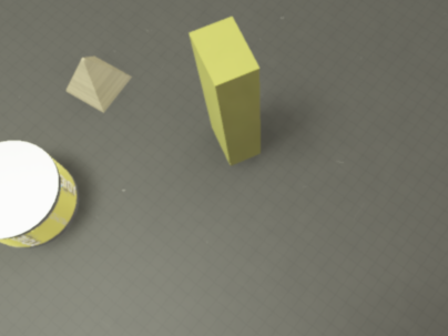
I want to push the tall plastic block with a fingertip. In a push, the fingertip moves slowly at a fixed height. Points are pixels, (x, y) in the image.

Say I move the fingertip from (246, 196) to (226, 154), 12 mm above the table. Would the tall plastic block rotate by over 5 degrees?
Yes
